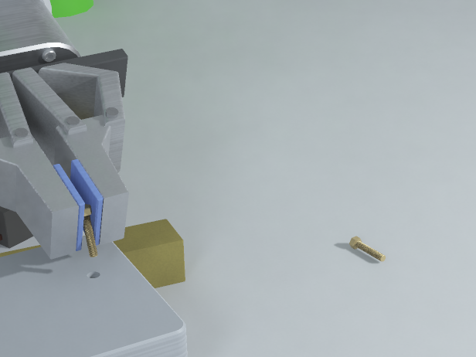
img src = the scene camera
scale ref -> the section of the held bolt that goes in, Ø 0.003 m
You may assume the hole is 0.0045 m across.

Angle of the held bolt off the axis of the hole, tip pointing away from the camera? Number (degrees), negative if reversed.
-6
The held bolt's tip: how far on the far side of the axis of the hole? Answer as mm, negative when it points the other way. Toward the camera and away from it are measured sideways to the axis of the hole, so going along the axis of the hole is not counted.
-0.3
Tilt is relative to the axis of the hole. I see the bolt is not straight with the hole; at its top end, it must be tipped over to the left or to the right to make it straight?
It must be tipped to the right.
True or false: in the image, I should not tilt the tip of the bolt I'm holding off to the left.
False
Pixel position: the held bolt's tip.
(93, 255)
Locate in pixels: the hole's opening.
(93, 274)
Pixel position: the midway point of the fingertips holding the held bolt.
(89, 225)
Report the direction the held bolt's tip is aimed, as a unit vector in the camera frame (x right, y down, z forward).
[0.09, 0.88, 0.46]
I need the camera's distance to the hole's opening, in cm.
39.8 cm
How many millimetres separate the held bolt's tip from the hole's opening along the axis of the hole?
8.0 mm
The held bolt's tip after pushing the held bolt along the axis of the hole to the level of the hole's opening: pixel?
(95, 275)
